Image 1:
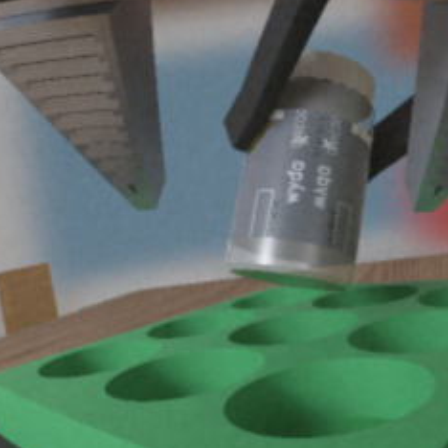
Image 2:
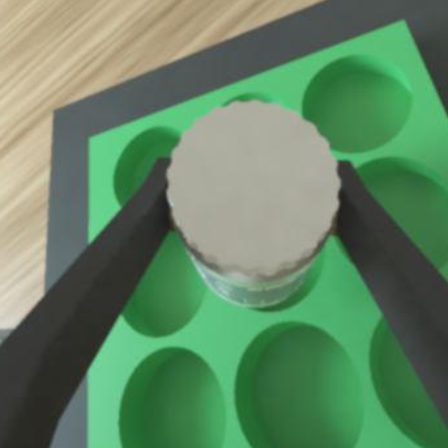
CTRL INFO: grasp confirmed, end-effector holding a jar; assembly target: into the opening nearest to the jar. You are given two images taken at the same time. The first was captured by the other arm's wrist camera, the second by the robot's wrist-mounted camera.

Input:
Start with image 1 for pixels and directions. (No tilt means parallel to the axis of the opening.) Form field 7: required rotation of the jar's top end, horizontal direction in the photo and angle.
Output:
Left, 18°

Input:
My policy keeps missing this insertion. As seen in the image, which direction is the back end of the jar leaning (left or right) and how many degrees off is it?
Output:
Right, 18 degrees

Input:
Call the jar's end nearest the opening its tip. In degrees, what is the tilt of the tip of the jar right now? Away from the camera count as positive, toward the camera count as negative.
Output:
-13°

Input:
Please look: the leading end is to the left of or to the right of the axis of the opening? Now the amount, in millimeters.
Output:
0.7 mm right

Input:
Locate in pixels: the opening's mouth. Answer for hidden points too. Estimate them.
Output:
(293, 326)

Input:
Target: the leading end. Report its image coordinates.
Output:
(287, 280)

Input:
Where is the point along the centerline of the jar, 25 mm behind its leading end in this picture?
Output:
(298, 216)

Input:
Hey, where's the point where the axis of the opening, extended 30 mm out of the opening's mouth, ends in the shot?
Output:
(281, 249)

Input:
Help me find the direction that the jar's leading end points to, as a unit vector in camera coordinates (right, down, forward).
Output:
[-0.15, 0.98, -0.10]

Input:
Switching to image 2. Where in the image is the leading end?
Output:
(252, 242)

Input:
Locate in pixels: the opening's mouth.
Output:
(268, 249)

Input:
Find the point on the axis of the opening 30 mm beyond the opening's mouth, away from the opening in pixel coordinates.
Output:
(241, 233)

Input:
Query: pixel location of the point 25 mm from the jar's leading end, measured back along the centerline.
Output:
(252, 229)

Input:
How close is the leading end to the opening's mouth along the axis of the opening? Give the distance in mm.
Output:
18.1 mm

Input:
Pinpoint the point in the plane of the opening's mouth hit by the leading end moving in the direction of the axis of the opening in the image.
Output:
(268, 251)

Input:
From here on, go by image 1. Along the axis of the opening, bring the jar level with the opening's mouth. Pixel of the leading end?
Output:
(295, 326)
